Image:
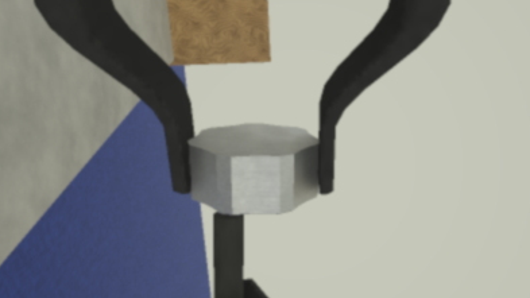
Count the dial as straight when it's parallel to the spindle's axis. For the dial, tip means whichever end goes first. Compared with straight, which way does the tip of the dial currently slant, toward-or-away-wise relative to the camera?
Away from the camera
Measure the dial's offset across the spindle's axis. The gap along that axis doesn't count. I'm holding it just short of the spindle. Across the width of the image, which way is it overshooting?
To the right.
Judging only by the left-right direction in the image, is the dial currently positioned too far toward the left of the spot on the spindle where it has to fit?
No
